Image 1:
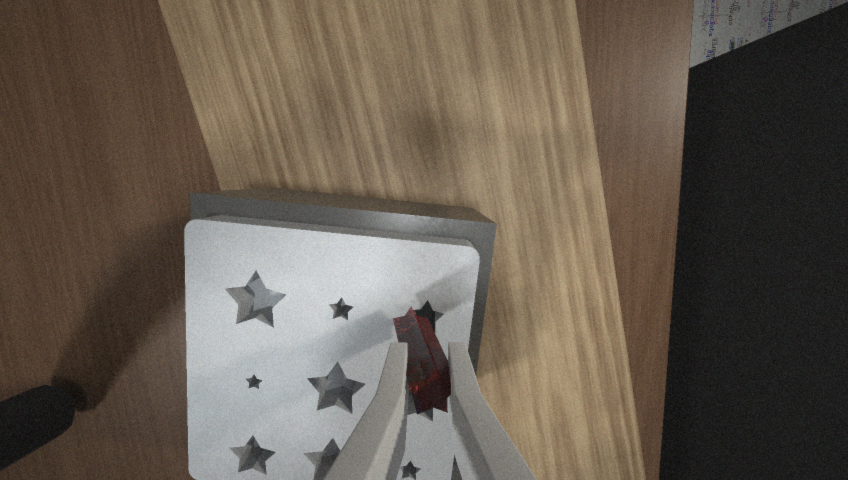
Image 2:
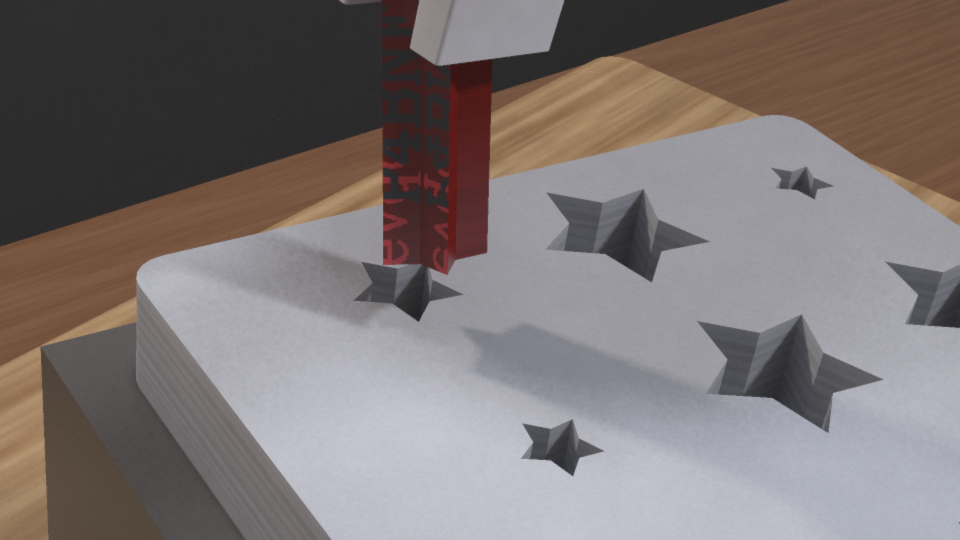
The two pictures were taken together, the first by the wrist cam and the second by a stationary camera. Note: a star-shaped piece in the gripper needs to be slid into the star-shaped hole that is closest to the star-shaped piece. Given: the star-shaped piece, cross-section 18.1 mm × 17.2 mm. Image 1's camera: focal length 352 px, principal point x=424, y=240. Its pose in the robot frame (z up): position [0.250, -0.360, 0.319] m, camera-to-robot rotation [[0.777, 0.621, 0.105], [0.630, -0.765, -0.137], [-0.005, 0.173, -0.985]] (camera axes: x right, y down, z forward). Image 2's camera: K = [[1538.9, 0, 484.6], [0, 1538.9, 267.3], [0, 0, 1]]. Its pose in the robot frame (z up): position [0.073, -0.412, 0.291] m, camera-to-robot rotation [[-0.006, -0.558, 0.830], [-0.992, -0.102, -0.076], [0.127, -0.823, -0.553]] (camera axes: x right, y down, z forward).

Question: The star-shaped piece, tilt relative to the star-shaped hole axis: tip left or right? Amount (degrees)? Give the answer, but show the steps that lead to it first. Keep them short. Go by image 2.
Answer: Tip at x=430, y=251
30 mm back along its center line: x=432, y=81
If it were straight, that would be at x=451, y=93
The difference has a component of 20.1 px left
At about 6.31 px/mm, that's 20.1 / 6.31 = 3.2 mm
Its back end leans asin(3.2 / 30) = 6° that way, so its tip points right
Final answer: Right, 6°
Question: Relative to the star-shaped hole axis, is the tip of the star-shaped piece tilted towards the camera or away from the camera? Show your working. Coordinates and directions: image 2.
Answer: Tip at x=430, y=251
30 mm back along its center line: x=432, y=81
If it were straight, that would be at x=451, y=93
The difference has a component of 13.2 px away from the camera
At about 2.9 px/mm, that's 13.2 / 2.9 = 4.6 mm
Its back end leans asin(4.6 / 30) = 9° that way, so its tip points towards the camera
Final answer: Towards
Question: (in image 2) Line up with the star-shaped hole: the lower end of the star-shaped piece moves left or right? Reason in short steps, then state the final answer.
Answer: Tip at x=430, y=251, star-shaped hole at x=404, y=287
Gap along the axis ≈ 13.1 mm
Pushed straight in, it lands at x=422, y=314
Its miss has a component of 20.9 px right
Scale that way ≈ 5.72 px/mm
Offset = 20.9 / 5.72 = 3.7 mm
Final answer: Left
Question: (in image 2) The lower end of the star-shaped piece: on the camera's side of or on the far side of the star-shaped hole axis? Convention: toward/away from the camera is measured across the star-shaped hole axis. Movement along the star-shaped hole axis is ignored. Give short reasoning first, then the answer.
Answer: Image 2: tip at x=430, y=251, star-shaped hole at x=404, y=287
Image 1: tip at x=410, y=323, star-shaped hole at x=425, y=317
Let g be the gap along the axis, d the offset away from image 2's camera, and s the offset to the right in image 2
s ≈ 3.6 mm
In image 2 it looks 6.4 mm out along the axis: 0.82 g + 0.57 d = 6.4
In image 1 it looks -8.1 mm across the axis (right is positive): 0.75 d - 0.66 s = -8.1
Solving: g = 13.1 mm, d = -7.6 mm
Final answer: Camera's side
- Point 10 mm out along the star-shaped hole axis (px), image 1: x=425, y=325
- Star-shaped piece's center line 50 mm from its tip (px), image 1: x=428, y=379
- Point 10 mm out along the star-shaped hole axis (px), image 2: x=410, y=239
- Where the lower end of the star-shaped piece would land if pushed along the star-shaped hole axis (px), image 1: x=411, y=313
